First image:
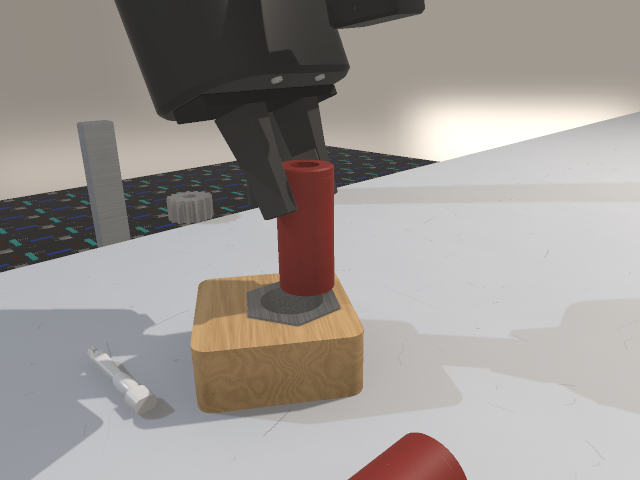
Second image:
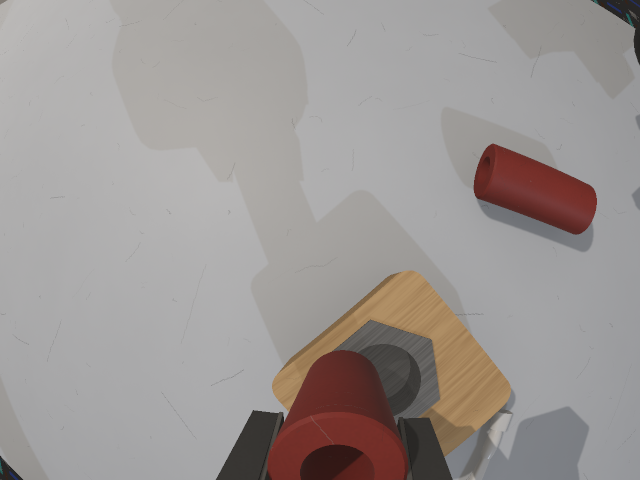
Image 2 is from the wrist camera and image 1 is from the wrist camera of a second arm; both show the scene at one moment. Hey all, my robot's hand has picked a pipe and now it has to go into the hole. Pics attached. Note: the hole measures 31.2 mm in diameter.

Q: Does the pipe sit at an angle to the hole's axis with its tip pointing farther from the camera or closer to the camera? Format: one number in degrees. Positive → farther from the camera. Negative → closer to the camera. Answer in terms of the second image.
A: 0.0

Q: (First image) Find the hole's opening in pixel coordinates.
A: (291, 299)

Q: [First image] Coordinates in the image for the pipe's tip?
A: (307, 284)

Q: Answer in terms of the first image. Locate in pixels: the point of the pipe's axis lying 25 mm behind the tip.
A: (305, 238)

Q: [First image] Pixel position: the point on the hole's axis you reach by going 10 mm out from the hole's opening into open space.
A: (291, 280)

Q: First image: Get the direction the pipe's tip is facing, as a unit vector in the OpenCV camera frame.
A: [0.02, 0.94, 0.33]

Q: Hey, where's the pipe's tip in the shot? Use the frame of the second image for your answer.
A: (342, 385)

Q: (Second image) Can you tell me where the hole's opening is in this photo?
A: (381, 382)

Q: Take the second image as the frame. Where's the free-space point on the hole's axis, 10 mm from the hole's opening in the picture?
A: (384, 390)

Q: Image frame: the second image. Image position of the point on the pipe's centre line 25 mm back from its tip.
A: (341, 409)

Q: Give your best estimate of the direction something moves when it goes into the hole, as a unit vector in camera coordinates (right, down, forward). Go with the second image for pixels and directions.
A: [0.08, 0.14, 0.99]

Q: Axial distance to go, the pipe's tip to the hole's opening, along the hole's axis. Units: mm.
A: 2 mm

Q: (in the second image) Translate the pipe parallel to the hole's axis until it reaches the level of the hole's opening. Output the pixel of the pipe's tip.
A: (342, 384)

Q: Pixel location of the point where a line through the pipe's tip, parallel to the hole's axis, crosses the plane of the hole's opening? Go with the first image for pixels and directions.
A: (307, 288)

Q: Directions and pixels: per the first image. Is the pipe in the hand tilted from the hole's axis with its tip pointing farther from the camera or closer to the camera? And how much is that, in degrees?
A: 0.0°
